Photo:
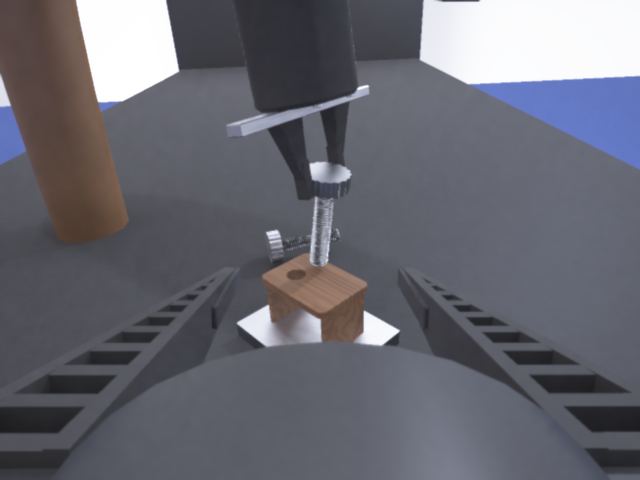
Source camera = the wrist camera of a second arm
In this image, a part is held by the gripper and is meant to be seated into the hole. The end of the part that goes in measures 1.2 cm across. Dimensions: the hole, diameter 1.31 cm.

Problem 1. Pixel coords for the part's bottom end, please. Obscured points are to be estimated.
[318, 261]

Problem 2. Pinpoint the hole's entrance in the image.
[296, 274]

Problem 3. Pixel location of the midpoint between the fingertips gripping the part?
[323, 188]

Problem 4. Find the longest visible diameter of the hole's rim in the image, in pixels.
20 px

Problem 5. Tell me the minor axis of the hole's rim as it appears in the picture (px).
11 px

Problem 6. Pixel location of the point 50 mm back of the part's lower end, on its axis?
[324, 196]

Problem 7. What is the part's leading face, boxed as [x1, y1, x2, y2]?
[310, 256, 326, 266]

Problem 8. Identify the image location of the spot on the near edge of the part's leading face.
[318, 266]

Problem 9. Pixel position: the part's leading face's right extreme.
[326, 261]

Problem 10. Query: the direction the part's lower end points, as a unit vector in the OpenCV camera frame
[-0.08, 0.83, 0.55]

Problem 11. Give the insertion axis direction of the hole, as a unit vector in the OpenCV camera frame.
[0.04, 0.88, 0.47]

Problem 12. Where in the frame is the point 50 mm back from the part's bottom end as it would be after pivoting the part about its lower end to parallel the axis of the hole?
[314, 193]

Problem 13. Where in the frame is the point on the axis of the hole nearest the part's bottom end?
[295, 269]

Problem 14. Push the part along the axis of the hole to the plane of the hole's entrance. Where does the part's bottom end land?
[318, 267]

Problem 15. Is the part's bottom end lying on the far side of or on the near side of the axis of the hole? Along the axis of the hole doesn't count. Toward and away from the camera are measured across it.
Far side

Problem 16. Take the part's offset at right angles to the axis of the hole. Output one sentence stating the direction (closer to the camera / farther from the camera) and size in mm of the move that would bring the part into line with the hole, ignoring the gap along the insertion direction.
Move it 7.2 mm closer to the camera.

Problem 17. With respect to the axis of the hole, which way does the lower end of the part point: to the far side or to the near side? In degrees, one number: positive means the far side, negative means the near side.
6.0
